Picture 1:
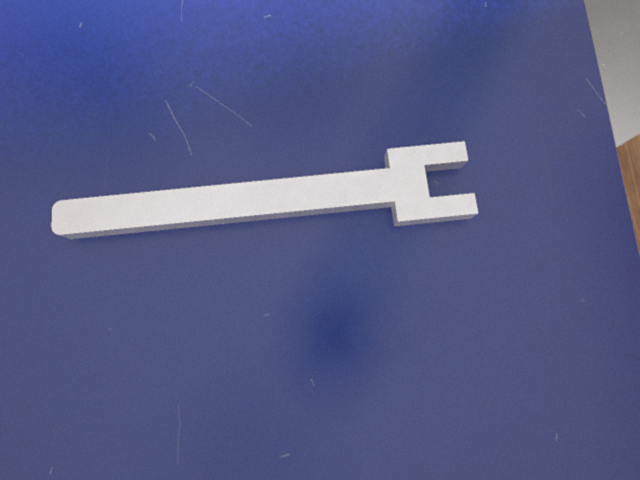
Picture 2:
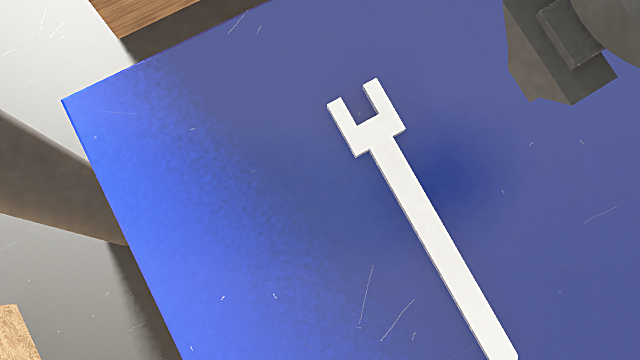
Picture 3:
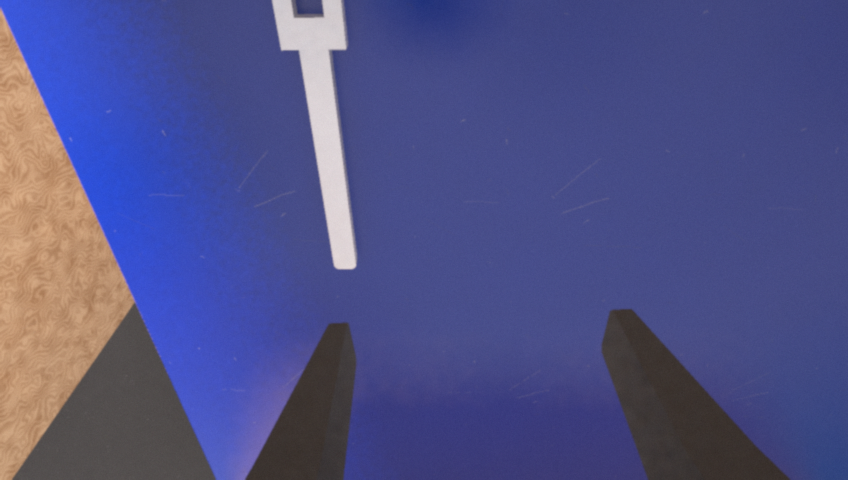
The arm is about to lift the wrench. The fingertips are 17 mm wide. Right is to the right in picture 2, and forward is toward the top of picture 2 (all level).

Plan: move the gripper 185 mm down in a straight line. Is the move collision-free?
Yes.
